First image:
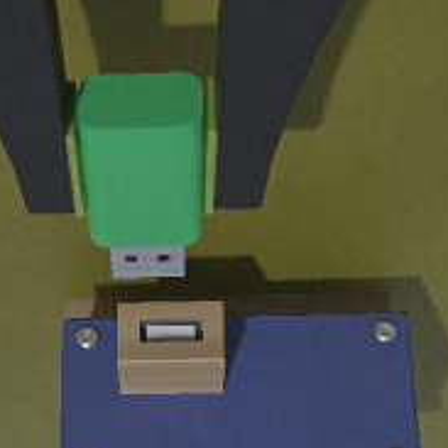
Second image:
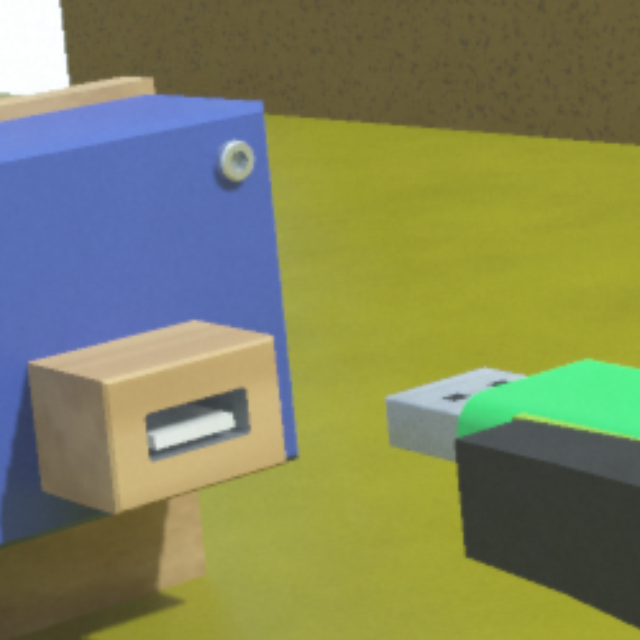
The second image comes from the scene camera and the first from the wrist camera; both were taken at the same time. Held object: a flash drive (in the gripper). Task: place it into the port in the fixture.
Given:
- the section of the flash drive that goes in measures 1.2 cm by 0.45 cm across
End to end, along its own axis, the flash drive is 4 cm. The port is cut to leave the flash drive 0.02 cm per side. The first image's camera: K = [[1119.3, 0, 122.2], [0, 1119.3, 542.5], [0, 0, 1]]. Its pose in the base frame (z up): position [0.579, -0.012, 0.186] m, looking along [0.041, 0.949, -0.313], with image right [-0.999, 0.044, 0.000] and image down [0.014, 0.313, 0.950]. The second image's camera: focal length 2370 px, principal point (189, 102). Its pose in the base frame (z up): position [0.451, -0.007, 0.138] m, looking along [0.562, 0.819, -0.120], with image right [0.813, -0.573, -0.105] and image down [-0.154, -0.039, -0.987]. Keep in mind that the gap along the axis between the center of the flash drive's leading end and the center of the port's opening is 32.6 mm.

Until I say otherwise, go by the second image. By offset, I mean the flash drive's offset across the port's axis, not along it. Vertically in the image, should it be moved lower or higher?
Lower
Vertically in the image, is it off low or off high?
High
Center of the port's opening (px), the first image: (170, 330)
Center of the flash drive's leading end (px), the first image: (148, 266)
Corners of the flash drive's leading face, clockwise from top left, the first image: (112, 255), (184, 253), (184, 276), (112, 278)
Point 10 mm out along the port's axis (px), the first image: (170, 304)
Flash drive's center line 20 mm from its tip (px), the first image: (144, 192)
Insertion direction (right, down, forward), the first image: [0.04, 0.31, 0.95]
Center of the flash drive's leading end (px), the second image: (437, 406)
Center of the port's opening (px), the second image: (198, 424)
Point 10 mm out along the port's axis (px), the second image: (258, 439)
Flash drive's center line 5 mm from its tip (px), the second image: (475, 414)
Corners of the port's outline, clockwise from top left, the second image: (144, 414), (246, 386), (251, 433), (149, 463)
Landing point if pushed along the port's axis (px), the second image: (222, 359)
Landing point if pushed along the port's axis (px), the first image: (152, 357)
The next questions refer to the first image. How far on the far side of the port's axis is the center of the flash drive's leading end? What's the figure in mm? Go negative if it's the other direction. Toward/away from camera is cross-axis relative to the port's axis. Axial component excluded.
-6
